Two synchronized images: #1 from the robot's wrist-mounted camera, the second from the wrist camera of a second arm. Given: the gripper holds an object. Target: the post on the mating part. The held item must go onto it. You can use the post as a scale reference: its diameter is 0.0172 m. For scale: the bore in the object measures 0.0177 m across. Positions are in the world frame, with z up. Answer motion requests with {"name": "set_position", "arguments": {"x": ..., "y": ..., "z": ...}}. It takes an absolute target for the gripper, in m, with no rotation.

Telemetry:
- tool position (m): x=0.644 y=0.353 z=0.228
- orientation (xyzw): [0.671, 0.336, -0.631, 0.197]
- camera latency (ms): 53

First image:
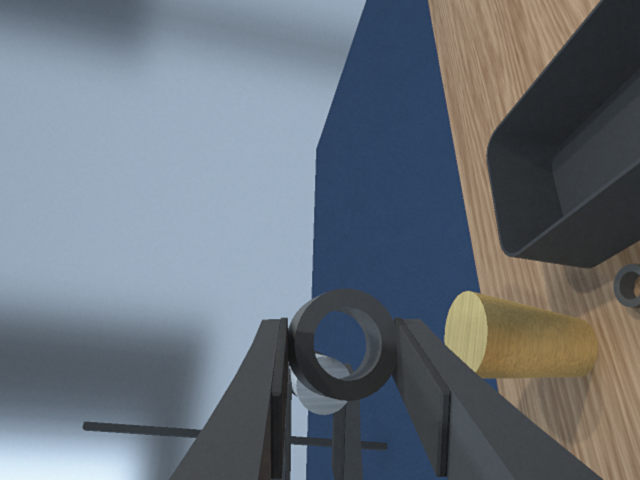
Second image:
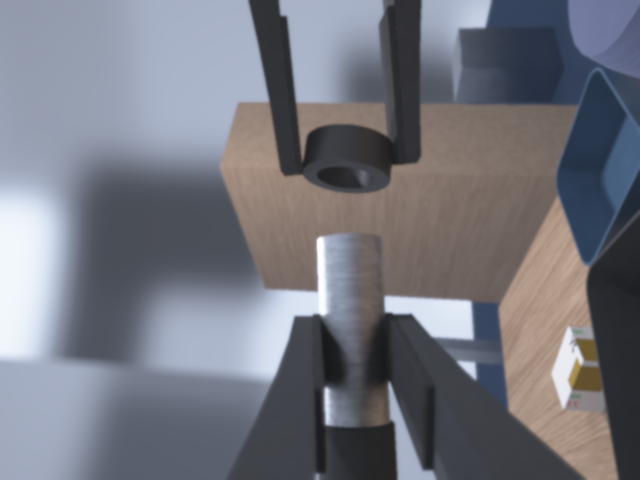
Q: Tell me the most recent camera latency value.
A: 53 ms
